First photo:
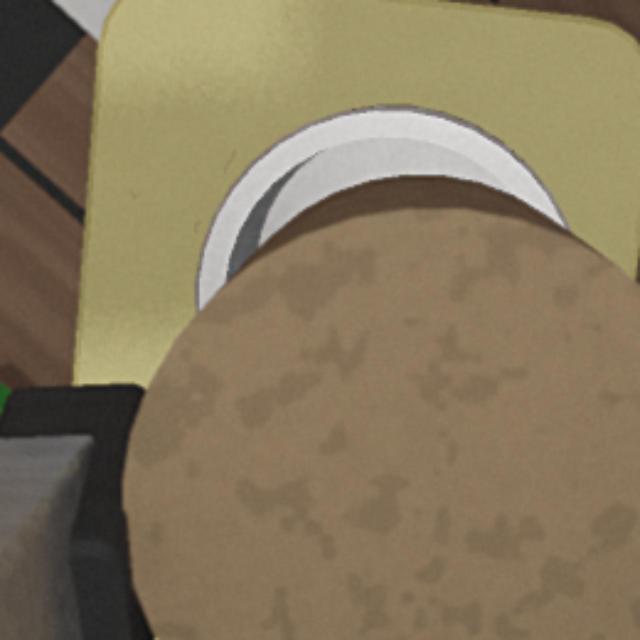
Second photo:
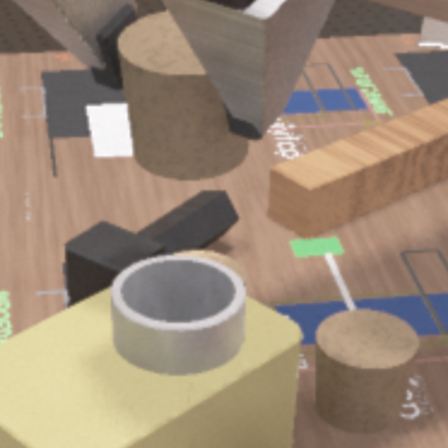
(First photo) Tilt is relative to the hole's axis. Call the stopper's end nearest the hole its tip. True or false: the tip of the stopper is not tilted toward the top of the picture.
False
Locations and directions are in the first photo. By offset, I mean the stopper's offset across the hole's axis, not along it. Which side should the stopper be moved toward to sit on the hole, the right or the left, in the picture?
left
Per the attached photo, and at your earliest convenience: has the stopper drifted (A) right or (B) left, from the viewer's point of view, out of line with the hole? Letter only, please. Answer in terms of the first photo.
A
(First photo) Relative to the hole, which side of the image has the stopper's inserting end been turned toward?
Left
